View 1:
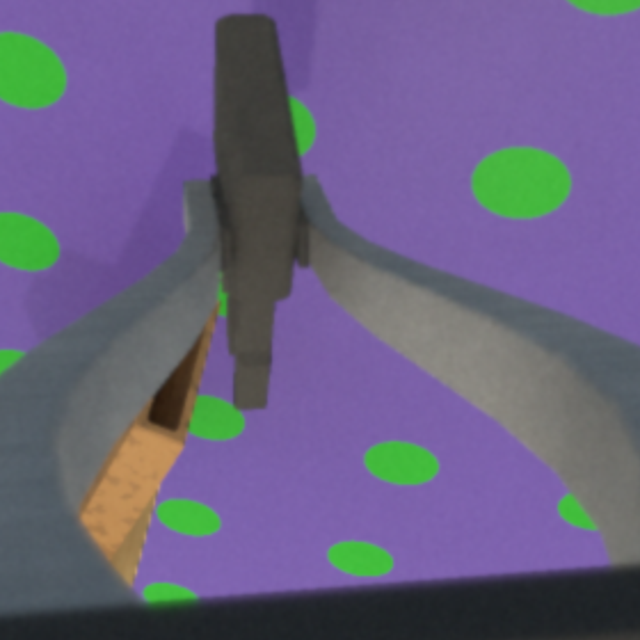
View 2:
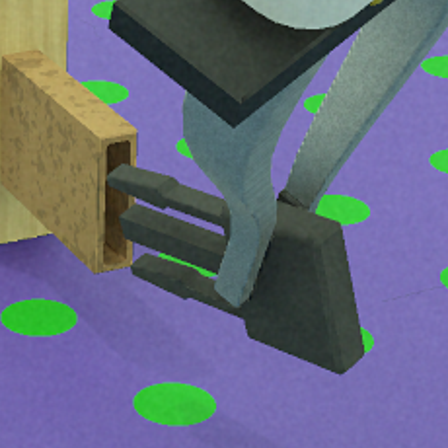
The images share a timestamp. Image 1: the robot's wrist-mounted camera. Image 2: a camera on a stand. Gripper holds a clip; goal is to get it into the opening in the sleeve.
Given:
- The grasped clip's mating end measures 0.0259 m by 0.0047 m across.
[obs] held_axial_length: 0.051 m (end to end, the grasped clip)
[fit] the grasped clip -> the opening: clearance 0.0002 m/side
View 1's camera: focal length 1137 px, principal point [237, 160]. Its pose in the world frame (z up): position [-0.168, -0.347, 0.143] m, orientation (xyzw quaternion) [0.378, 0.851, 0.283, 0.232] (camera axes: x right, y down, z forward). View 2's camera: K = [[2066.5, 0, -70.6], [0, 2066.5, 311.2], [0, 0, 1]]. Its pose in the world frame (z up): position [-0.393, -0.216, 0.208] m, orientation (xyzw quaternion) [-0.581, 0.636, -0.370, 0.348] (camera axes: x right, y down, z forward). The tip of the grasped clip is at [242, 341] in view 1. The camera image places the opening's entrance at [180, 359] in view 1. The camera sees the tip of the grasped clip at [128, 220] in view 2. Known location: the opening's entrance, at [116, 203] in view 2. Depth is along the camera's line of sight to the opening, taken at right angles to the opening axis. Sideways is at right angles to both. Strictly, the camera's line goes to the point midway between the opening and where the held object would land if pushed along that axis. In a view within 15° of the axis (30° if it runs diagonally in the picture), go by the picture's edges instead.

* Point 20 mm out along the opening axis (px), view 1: [222, 287]
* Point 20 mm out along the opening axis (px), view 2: [165, 246]
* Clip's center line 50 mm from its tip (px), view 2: [338, 299]
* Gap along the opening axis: 0.0159 m
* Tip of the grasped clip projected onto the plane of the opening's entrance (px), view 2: [90, 186]
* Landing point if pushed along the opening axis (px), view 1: [207, 396]
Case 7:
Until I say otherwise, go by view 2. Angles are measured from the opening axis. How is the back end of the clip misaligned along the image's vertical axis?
Tilted up
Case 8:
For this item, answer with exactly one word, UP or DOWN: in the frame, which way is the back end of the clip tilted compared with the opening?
UP
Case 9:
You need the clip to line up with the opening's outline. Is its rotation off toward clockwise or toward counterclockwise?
It's off toward counterclockwise.
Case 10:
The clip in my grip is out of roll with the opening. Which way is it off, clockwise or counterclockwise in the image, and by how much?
Counterclockwise, by 16°.
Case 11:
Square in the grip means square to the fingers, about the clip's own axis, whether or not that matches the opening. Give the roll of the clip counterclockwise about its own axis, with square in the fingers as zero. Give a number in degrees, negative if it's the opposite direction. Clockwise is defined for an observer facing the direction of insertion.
0
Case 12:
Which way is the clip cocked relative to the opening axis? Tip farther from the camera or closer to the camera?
Closer
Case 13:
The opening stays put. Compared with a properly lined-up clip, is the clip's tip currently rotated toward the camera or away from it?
The tip is rotated 10° toward the camera.
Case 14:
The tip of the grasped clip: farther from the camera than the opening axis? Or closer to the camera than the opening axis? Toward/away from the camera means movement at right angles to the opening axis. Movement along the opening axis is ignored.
Closer
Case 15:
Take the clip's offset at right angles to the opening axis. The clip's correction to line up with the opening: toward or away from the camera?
Away
